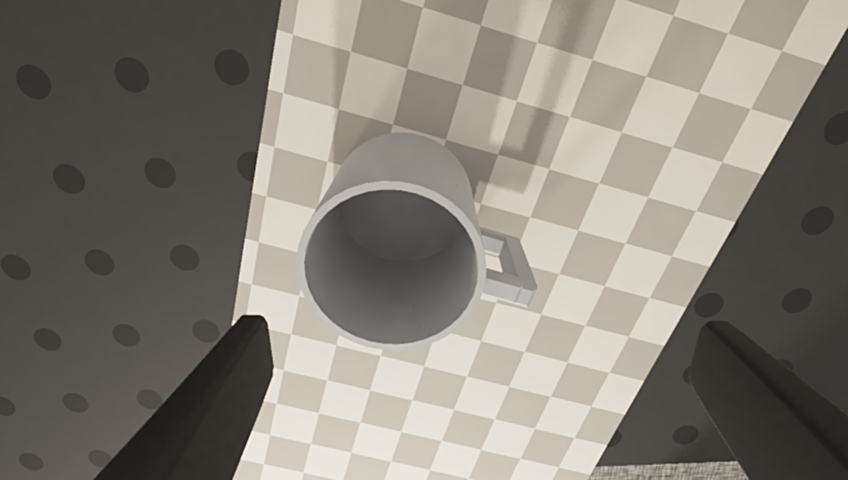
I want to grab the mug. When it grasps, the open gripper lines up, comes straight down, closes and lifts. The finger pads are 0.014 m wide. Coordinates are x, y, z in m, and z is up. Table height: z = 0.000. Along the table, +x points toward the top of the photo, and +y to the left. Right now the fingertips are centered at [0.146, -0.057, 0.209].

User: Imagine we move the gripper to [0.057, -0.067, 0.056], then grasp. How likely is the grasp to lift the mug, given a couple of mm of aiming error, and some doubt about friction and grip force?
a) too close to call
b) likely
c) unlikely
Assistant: c
